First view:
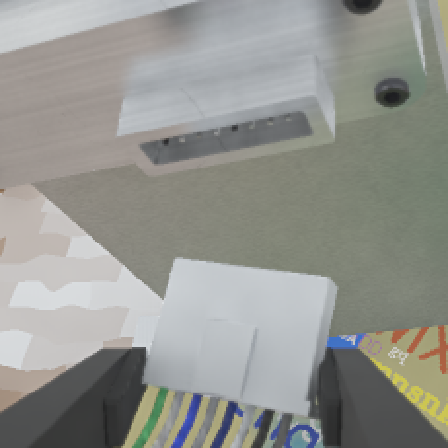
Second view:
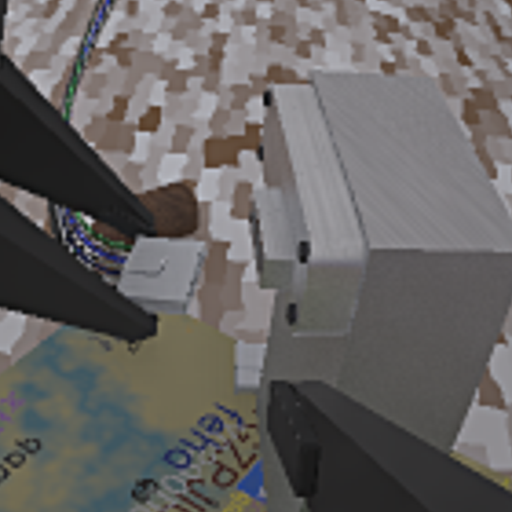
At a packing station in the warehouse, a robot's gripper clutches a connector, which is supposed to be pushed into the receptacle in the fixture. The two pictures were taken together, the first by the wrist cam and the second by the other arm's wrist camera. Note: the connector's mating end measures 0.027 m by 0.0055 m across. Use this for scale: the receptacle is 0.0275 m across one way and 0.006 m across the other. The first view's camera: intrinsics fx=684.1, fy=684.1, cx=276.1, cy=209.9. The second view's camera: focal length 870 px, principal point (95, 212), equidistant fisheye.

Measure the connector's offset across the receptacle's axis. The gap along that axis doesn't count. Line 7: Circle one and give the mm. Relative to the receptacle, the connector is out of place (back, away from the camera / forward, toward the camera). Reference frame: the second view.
Back, away from the camera, 9.2 mm
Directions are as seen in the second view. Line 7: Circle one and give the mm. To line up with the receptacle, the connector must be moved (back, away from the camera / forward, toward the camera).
Forward, toward the camera, 9.2 mm
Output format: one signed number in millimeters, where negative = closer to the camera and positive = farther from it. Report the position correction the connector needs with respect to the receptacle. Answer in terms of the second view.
-9.2
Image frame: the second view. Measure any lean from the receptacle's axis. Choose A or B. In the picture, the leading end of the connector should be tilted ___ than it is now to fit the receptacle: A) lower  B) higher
B
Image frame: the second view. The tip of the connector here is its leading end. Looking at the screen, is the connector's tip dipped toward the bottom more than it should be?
Yes
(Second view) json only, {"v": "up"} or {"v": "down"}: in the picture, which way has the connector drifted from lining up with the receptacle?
{"v": "down"}
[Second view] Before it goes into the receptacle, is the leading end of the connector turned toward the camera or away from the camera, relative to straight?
toward
